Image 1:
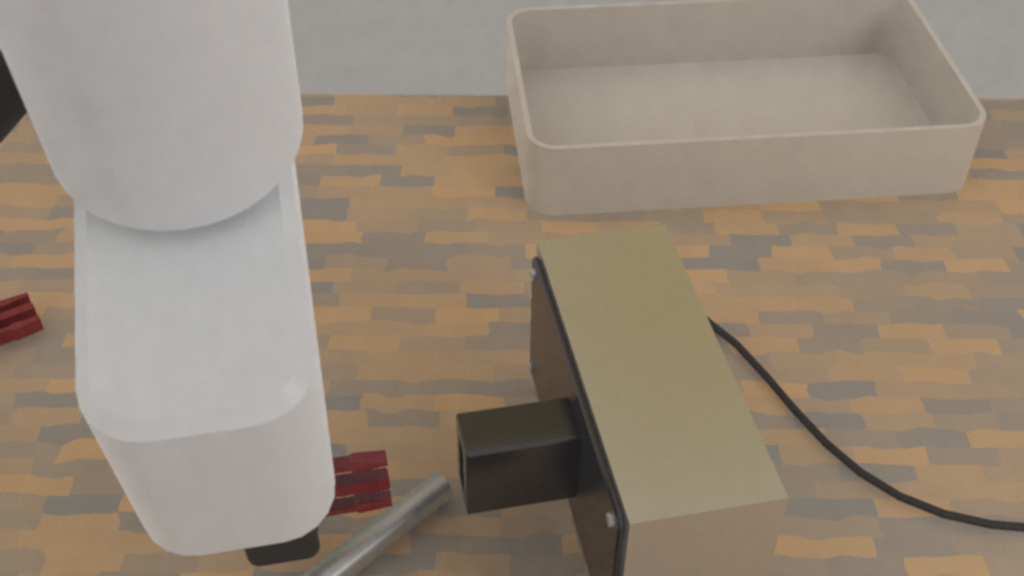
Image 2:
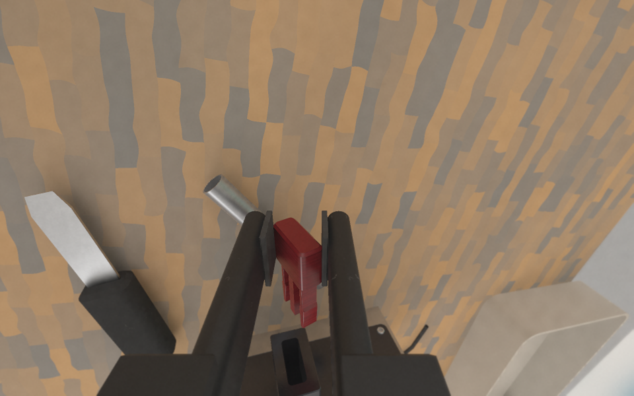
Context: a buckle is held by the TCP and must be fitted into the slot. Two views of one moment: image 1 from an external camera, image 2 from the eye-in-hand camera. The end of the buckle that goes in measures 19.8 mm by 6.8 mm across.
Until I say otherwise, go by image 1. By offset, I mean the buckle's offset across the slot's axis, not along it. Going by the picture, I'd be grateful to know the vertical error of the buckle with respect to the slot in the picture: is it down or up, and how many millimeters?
Down, 1 mm
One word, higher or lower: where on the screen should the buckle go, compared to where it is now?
higher
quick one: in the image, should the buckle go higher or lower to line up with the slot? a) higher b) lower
a
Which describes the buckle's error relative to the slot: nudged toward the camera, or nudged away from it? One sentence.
It's nudged away from the camera.
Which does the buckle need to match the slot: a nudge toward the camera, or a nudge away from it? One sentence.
It needs a nudge toward the camera.
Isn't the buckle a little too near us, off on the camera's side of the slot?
No
